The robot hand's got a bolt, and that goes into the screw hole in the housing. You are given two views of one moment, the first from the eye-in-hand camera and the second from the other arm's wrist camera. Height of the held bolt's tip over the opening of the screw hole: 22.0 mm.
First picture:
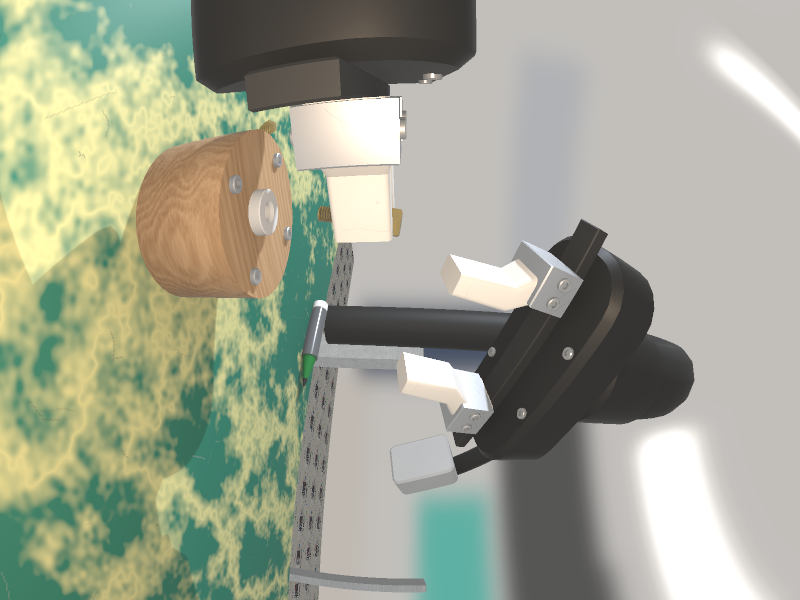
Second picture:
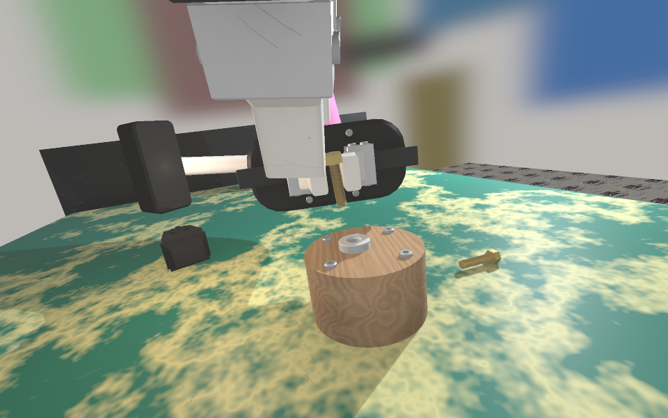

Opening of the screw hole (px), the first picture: (269, 212)
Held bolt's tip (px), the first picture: (319, 213)
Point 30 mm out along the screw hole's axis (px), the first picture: (343, 208)
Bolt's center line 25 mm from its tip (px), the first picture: (387, 221)
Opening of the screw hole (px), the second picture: (354, 239)
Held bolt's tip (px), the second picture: (342, 204)
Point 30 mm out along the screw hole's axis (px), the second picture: (348, 190)
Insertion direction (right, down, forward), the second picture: [0.12, 0.95, 0.27]
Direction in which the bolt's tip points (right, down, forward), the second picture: [0.19, 0.90, 0.38]
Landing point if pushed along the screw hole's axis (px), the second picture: (346, 240)
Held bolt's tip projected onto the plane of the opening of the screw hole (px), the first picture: (265, 216)

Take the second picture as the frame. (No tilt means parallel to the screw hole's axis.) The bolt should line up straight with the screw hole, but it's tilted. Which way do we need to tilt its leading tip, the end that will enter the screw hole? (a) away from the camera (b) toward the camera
b

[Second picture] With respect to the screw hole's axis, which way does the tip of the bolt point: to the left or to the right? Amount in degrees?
Right, 4.0 deg

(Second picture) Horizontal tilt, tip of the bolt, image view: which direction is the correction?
Left

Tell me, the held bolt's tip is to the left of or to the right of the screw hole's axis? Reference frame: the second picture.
Left

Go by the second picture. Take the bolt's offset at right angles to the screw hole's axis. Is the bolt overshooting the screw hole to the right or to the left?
left

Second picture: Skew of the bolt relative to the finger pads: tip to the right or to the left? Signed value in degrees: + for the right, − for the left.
+4.6

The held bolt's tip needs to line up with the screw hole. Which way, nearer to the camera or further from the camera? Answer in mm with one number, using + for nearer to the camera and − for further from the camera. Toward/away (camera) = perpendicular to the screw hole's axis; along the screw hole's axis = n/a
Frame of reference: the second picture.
0
